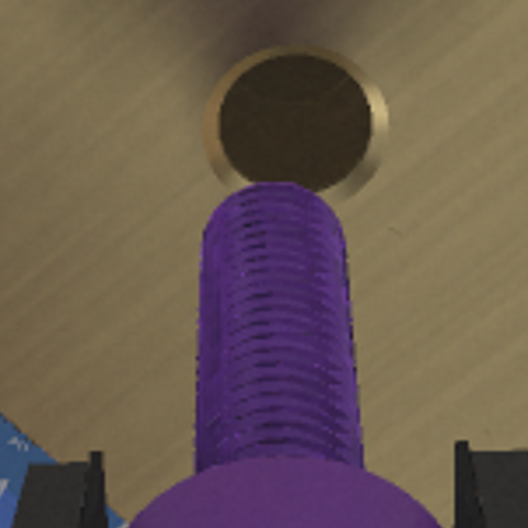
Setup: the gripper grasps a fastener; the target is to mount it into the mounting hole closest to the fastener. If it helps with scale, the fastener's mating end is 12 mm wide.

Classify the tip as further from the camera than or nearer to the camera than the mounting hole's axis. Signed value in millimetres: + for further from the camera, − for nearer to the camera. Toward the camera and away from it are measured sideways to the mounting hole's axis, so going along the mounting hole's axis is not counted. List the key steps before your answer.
Tip at (273, 242), mounting hole at (295, 131)
Gap along the axis ≈ 10.6 mm
Pushed straight in, it lands at (271, 184)
Its miss has a component of 51.8 px further from the camera
Scale that way ≈ 10.55 px/mm
Offset = 51.8 / 10.55 = 4.9 mm
Final answer: +4.9
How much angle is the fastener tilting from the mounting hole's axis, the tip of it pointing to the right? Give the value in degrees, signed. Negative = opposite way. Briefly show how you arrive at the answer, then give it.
Tip at (273, 242)
30 mm back along its center line: (278, 447)
If it were straight, that would be at (278, 447)
The difference has a component of 0.0 px to the left
At about 14.36 px/mm, that's 0.0 / 14.36 = 0.0 mm
Its rear end leans asin(0.0 / 30) = 0° that way
Final answer: 0
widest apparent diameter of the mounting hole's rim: 156 px
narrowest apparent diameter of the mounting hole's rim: 140 px
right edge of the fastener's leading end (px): (343, 239)
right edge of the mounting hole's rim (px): (373, 128)
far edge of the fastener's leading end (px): (275, 303)
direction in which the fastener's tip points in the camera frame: [-0.01, -0.52, 0.85]
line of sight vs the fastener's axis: 28°
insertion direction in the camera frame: [-0.01, -0.52, 0.85]
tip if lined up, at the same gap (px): (298, 188)
